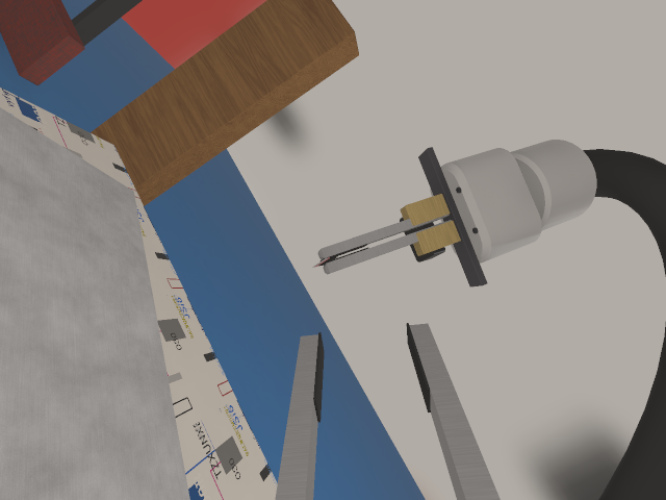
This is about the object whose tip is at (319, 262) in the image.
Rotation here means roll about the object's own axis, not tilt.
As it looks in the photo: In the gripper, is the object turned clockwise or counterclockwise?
Counterclockwise
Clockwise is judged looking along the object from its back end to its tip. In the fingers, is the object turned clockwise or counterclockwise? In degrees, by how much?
Clockwise, 11.5 degrees
